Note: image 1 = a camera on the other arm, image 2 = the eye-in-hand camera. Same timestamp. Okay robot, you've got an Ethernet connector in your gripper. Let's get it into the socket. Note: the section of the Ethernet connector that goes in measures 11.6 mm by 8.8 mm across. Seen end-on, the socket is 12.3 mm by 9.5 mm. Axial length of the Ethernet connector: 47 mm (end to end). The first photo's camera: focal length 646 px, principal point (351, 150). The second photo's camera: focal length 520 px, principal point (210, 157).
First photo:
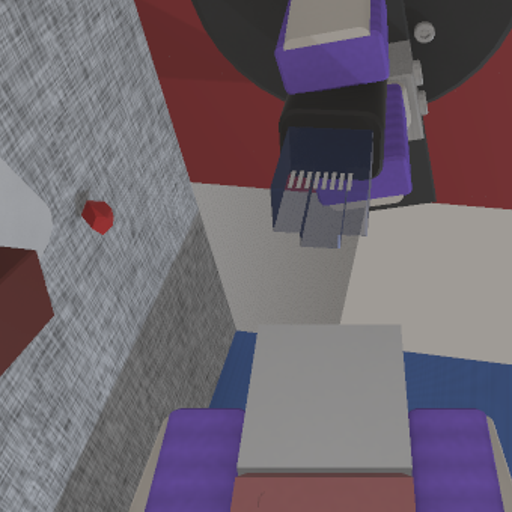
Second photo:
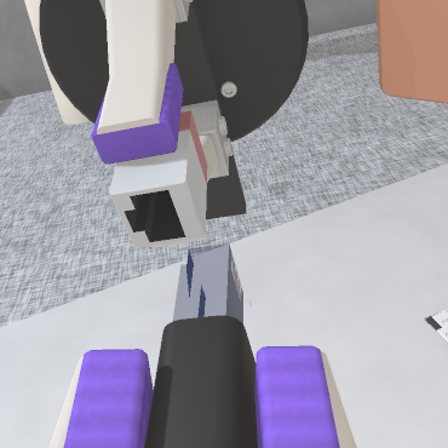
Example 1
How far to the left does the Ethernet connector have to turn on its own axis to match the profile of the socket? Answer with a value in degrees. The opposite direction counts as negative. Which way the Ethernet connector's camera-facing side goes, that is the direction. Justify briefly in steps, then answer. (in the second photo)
Across its tip, its midline runs from (191, 273) to (243, 267)
Matched to the socket, that would run from (191, 273) to (243, 267)
So it's rolled about 0°
Answer: 0
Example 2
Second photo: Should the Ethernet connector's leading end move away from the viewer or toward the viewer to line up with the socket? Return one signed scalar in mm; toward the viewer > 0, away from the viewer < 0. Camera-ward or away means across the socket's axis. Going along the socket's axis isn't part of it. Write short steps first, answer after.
The second photo: tip at (217, 270), socket at (158, 217)
The first photo: tip at (319, 213), socket at (331, 365)
Let g be the gap along the axis, d the offset away from the second photo's camera, and s the offset to the right in the second photo
s ≈ 10.9 mm
In the second photo it looks 7.5 mm out along the axis: 0.7 g + 0.71 d - 0.06 s = 7.5
In the first photo it looks 17.2 mm out along the axis: 0.79 g - 0.2 d + 0.57 s = 17.2
Solving: g = 13.5 mm, d = -1.8 mm
Answer: -1.8
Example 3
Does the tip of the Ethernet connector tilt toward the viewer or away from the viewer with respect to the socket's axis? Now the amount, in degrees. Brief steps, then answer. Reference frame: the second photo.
Tip at (217, 270)
20 mm back along its center line: (209, 381)
If it were straight, that would be at (216, 386)
The difference has a component of 4.4 px toward the viewer
At about 3.99 px/mm, that's 4.4 / 3.99 = 1.1 mm
Its back end leans asin(1.1 / 20) = 3° that way, so its tip points away from the viewer
Answer: away, 3°
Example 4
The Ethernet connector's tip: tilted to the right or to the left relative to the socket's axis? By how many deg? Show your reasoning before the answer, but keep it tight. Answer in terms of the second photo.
Tip at (217, 270)
20 mm back along its center line: (209, 381)
If it were straight, that would be at (216, 386)
The difference has a component of 7.6 px to the left
At about 7.45 px/mm, that's 7.6 / 7.45 = 1.0 mm
Its back end leans asin(1.0 / 20) = 3° that way, so its tip points to the right
Answer: right, 3°
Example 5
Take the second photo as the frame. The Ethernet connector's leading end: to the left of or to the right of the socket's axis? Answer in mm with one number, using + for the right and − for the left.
10.9
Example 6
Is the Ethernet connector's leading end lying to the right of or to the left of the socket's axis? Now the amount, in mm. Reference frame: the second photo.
right, 10.9 mm
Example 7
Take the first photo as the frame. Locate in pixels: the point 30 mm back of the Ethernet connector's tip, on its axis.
(340, 98)
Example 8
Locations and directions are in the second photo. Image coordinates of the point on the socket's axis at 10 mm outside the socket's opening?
(153, 257)
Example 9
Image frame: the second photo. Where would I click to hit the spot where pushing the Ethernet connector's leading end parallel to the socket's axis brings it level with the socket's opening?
(217, 214)
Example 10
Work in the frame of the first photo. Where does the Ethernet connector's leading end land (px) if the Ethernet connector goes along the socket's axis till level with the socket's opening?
(313, 297)
